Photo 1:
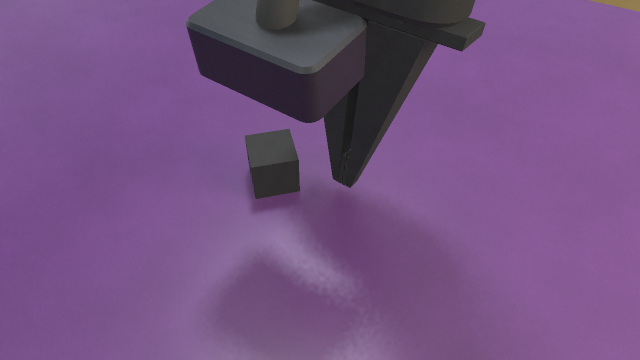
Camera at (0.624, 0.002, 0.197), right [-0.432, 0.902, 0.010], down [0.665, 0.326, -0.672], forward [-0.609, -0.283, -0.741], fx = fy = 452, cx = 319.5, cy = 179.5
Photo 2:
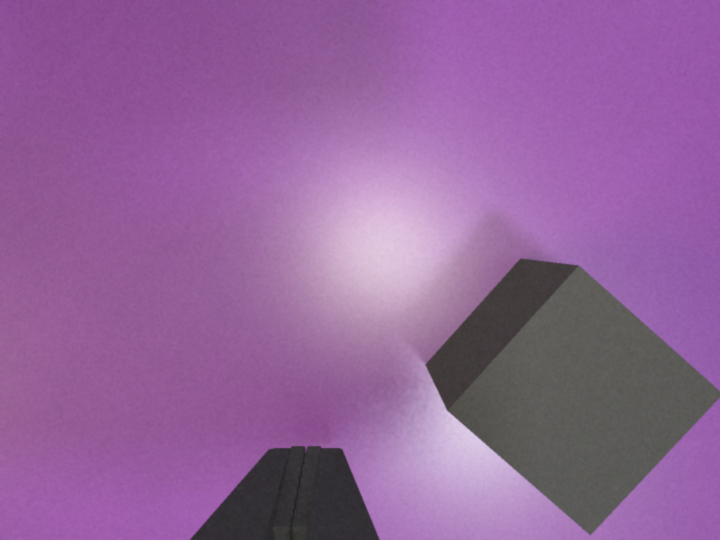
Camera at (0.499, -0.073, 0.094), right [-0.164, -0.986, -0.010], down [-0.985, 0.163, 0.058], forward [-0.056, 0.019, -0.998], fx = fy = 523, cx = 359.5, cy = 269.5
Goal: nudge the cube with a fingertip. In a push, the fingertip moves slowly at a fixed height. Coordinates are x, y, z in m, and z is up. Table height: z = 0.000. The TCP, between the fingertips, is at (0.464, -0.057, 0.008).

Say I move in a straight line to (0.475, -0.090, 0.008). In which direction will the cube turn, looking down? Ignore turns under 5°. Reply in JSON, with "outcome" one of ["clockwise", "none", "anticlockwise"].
{"outcome": "clockwise"}
